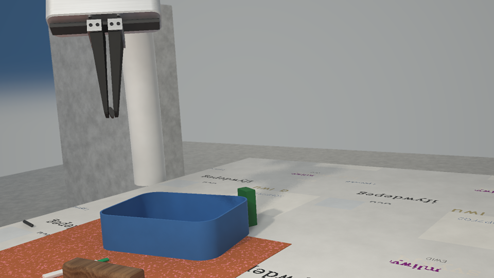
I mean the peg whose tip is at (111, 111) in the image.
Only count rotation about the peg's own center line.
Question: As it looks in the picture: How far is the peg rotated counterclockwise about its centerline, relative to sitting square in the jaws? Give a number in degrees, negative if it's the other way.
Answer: 15
